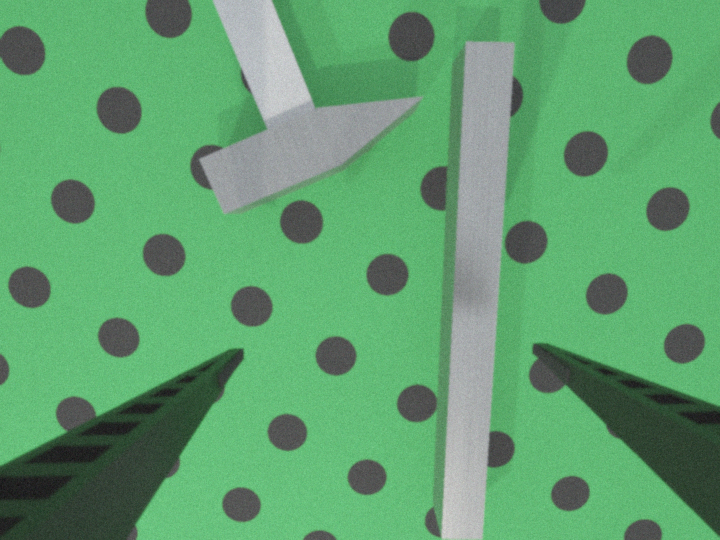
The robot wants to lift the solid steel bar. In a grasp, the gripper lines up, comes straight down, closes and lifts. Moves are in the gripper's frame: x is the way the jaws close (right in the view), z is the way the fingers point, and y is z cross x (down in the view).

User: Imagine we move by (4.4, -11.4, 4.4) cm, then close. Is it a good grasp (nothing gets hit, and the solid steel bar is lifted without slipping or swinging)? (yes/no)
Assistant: no

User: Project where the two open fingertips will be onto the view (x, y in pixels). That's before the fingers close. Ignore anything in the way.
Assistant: (358, 66) and (599, 62)

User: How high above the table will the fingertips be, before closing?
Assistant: 1.4 cm

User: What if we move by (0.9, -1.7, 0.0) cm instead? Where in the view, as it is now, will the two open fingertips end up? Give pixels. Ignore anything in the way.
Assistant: (266, 308) and (558, 303)
